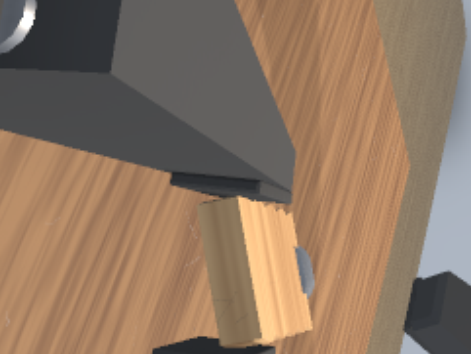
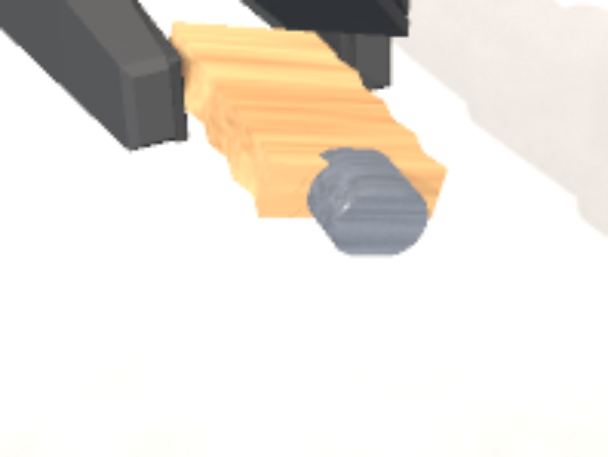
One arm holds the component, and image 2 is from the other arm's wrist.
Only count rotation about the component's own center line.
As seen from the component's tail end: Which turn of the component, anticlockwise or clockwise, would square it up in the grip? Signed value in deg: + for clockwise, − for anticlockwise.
17

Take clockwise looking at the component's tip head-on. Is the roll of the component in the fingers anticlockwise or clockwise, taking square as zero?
Clockwise

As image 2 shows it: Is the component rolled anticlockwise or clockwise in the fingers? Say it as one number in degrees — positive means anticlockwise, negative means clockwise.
-17

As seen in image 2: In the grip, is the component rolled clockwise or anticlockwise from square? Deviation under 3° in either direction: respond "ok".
Clockwise
